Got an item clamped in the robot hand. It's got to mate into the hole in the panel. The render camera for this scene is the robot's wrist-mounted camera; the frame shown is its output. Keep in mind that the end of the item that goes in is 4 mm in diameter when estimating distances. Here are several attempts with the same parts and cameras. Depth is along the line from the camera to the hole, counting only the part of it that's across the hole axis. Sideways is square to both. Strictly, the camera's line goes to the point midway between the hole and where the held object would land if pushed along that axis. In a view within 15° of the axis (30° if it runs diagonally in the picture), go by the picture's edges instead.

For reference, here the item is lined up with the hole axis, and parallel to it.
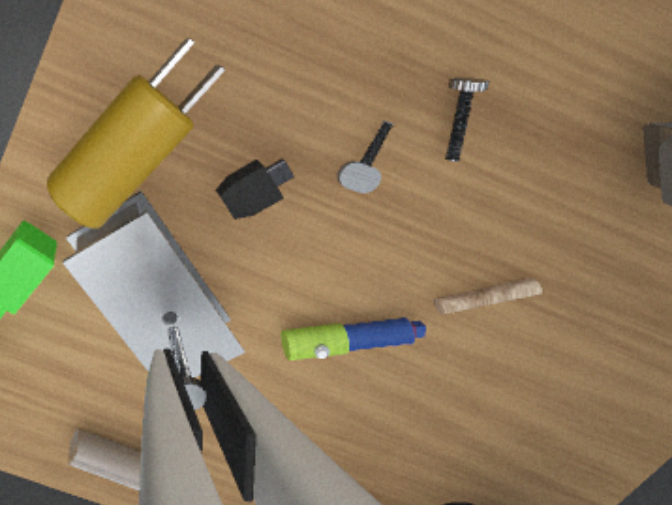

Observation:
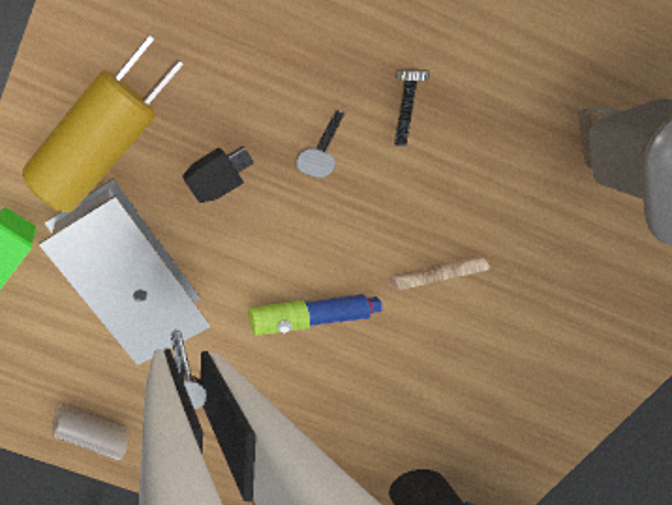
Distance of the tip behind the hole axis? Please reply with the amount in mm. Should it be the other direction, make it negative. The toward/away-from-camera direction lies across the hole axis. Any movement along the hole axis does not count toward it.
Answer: 3.8

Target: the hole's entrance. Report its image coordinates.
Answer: (140, 296)

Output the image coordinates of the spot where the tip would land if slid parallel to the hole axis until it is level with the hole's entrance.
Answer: (167, 300)

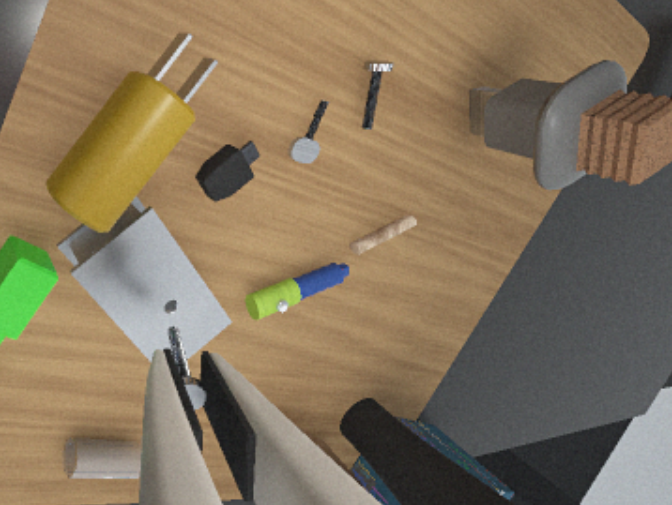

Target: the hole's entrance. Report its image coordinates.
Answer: (171, 307)

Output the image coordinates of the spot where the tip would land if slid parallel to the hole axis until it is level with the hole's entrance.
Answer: (159, 312)

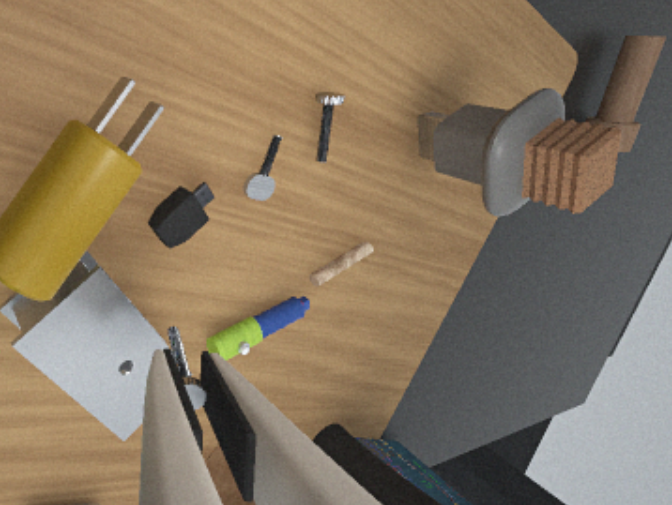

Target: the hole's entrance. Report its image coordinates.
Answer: (126, 367)

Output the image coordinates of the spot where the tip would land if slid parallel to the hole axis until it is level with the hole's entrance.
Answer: (171, 328)

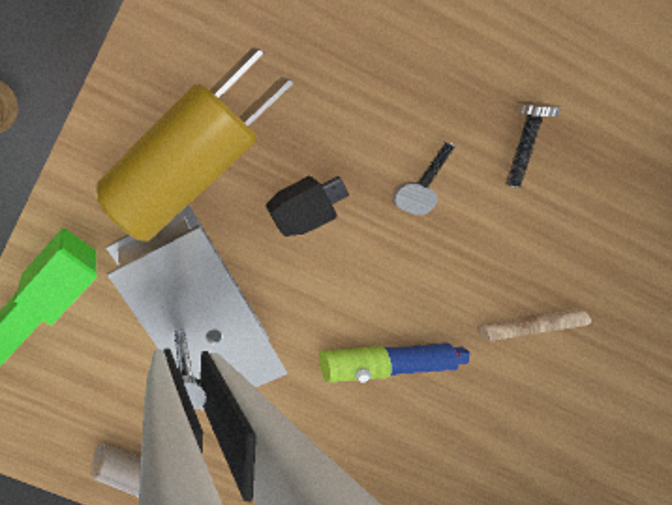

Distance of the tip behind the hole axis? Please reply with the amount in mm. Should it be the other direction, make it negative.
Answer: -5.1

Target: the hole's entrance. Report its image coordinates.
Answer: (214, 336)

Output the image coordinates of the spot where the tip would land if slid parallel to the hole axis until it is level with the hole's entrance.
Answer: (179, 332)

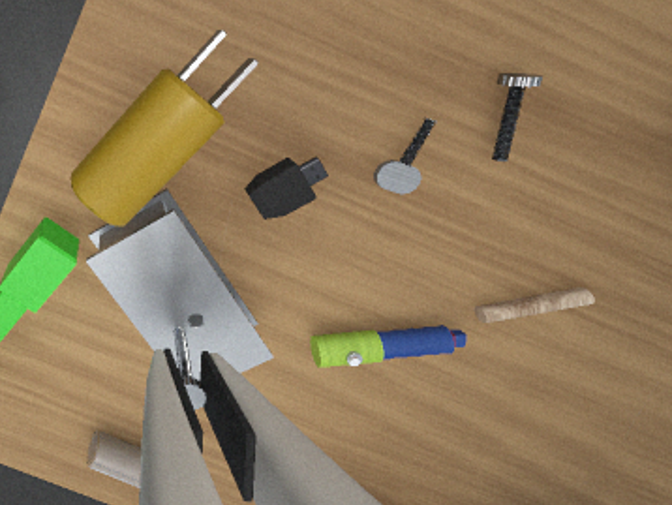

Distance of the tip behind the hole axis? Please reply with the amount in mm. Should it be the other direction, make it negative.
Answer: 0.9

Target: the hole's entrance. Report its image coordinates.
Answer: (196, 321)

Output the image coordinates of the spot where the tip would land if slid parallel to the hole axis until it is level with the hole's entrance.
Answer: (178, 326)

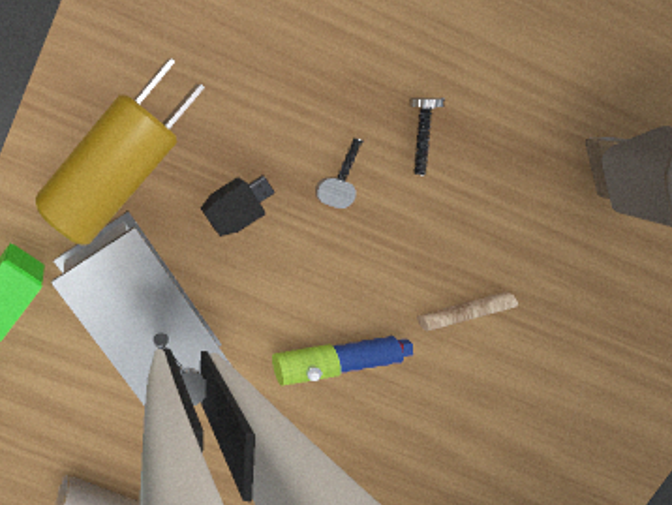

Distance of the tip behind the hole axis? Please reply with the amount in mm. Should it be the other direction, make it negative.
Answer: 1.9

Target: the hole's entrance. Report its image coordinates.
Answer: (161, 340)

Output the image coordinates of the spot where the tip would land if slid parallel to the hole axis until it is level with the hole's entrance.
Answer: (160, 345)

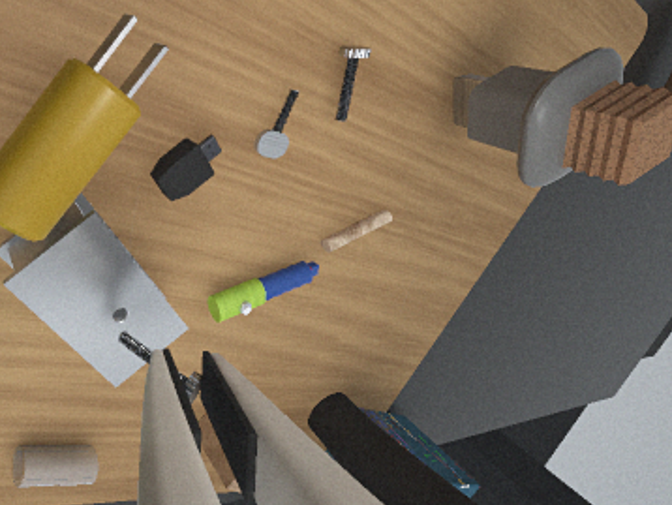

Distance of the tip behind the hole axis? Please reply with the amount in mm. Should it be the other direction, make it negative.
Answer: 2.0

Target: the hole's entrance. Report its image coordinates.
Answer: (120, 315)

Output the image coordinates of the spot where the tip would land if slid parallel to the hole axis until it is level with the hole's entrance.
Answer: (114, 324)
